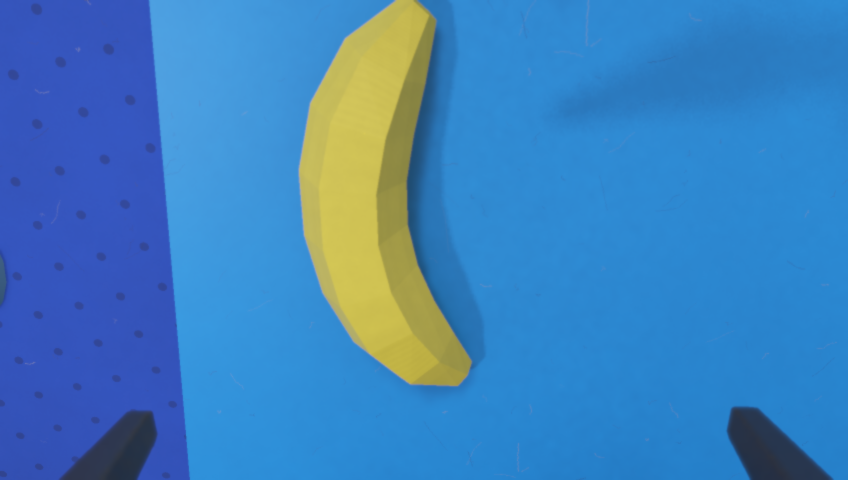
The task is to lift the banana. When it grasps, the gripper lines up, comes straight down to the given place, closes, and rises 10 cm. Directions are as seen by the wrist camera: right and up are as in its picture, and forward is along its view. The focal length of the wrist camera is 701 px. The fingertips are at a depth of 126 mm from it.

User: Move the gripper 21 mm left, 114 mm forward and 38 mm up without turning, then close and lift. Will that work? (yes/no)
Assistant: yes

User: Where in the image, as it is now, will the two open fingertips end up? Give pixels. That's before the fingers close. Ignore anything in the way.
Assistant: (220, 225) and (521, 221)

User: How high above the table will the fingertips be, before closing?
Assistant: 13 mm

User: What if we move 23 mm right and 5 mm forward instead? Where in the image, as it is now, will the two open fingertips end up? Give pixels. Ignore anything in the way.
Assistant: (285, 416) and (839, 413)

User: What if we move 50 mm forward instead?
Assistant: (231, 371) and (641, 368)

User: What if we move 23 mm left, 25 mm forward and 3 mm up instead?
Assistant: (91, 381) and (569, 378)

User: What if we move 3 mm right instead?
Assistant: (174, 423) and (748, 419)

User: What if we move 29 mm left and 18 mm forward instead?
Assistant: (48, 401) and (549, 397)

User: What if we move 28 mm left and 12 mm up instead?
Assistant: (1, 357) and (572, 352)
